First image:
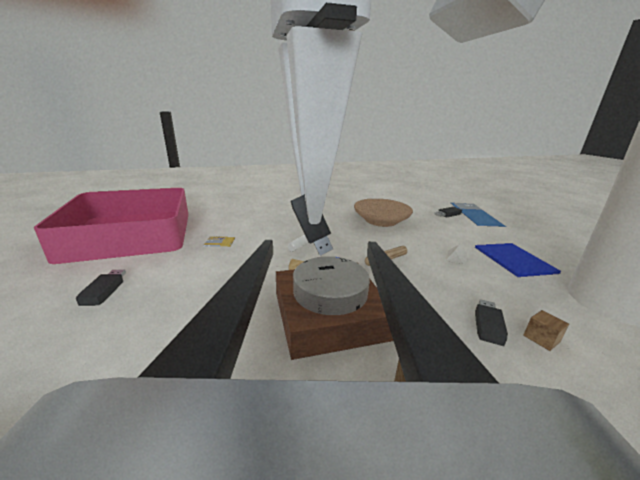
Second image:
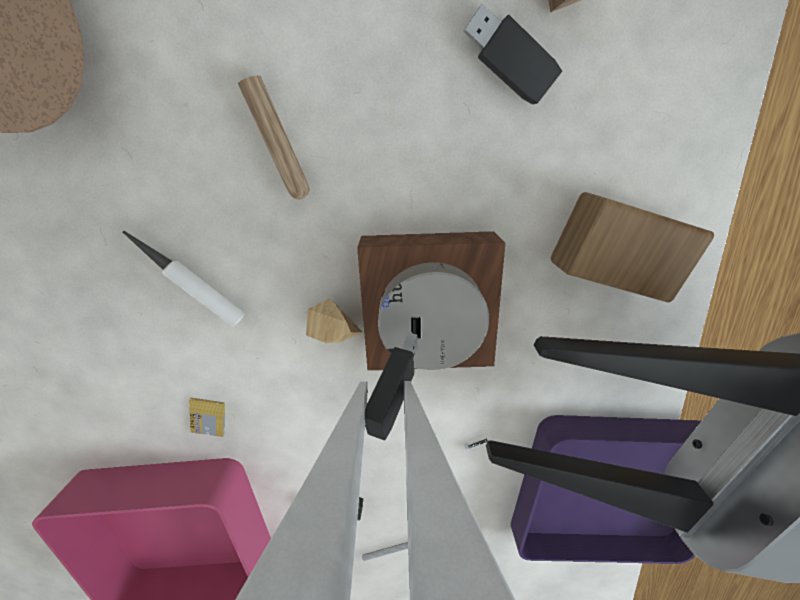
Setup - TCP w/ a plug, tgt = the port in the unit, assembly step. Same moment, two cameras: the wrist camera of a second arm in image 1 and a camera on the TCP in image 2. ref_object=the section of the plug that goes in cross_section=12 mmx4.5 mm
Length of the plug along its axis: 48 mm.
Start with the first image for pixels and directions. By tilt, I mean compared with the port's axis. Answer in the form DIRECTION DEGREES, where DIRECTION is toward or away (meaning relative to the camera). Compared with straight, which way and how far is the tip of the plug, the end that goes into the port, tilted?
toward 17
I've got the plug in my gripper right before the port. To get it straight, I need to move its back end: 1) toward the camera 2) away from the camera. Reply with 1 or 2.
1
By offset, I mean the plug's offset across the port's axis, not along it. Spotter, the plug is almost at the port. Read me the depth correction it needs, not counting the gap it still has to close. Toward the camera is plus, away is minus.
+1.9 mm
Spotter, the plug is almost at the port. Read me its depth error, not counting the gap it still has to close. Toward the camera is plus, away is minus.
-1.9 mm
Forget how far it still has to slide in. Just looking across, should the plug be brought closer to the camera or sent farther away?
closer
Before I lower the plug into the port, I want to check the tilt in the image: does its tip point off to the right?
Yes
